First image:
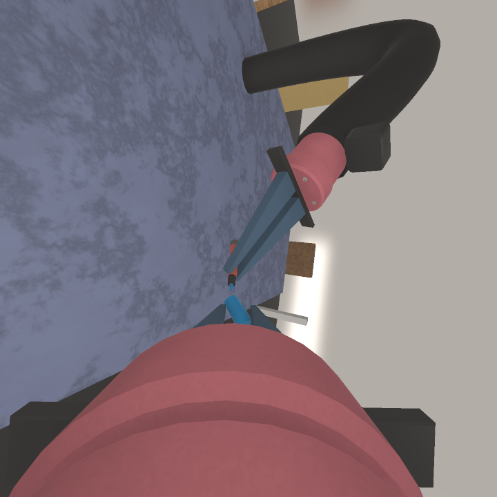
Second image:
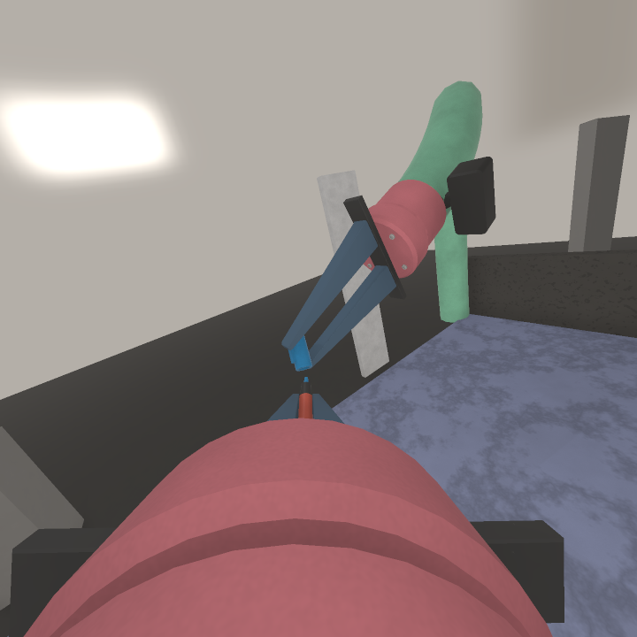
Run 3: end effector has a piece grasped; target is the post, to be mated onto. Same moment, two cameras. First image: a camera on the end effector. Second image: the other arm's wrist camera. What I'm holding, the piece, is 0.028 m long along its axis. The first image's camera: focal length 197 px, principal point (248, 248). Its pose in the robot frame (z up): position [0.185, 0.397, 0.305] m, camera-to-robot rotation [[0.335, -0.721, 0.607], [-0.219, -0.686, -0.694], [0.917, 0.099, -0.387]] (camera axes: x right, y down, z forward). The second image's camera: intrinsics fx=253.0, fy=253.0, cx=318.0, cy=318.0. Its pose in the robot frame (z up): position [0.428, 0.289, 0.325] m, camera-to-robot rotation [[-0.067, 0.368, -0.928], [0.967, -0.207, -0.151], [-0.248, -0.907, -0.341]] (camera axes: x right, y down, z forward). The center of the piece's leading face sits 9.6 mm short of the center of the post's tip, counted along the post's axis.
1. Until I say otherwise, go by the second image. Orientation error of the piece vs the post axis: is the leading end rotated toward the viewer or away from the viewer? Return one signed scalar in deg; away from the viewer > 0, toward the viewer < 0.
28
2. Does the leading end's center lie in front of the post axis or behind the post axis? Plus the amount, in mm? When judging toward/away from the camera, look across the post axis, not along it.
1 mm behind
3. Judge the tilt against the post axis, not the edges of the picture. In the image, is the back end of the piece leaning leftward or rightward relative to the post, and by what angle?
Leftward, 16°
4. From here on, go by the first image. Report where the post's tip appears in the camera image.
(230, 290)
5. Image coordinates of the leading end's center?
(230, 300)
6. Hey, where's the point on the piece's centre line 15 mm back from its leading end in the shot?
(238, 313)
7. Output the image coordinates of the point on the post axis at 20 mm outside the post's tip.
(229, 309)
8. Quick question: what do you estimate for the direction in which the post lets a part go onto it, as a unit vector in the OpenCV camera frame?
[0.01, -0.71, 0.70]
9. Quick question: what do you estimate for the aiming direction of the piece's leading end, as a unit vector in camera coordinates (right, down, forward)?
[-0.52, -0.62, 0.59]
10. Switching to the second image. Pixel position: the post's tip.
(306, 377)
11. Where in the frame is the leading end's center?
(304, 368)
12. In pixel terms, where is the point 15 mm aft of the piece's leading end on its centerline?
(299, 350)
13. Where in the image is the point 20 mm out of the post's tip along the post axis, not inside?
(306, 357)
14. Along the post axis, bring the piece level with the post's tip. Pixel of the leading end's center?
(304, 378)
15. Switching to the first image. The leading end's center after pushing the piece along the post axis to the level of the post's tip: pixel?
(231, 291)
